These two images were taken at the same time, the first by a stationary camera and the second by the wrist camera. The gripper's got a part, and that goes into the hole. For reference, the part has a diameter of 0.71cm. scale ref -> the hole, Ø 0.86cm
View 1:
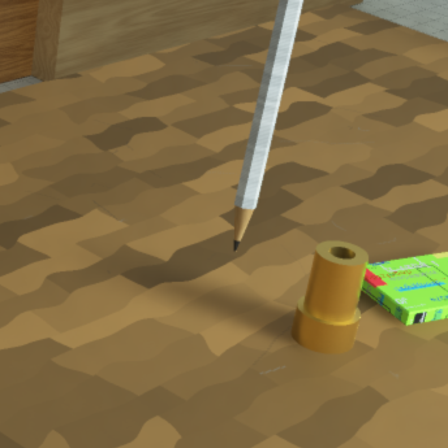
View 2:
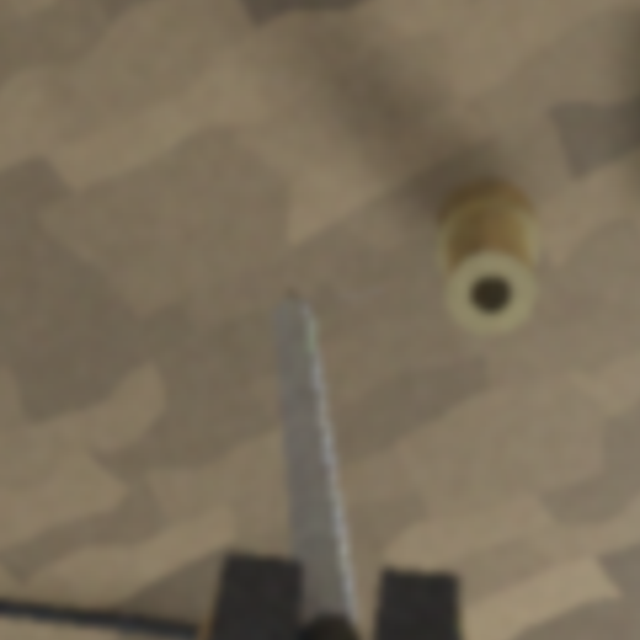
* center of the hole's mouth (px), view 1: [342, 252]
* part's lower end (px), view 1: [234, 251]
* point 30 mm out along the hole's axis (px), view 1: [362, 168]
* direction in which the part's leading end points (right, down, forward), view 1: [-0.16, 0.93, 0.34]
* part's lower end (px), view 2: [289, 289]
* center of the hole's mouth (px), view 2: [490, 294]
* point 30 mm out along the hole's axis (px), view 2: [495, 371]
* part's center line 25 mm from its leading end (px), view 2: [294, 331]
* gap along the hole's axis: 3 mm
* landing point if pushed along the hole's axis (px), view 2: [290, 283]
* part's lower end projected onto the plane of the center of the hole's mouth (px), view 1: [233, 258]
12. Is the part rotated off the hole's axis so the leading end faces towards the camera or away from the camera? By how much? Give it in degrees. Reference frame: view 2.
10 deg away
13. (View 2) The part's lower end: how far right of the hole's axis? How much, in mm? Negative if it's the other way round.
-39
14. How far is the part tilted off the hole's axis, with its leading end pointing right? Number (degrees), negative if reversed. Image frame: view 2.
-7
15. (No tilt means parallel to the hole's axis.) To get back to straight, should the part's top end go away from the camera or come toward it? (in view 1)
Toward
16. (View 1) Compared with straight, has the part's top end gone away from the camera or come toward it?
Away
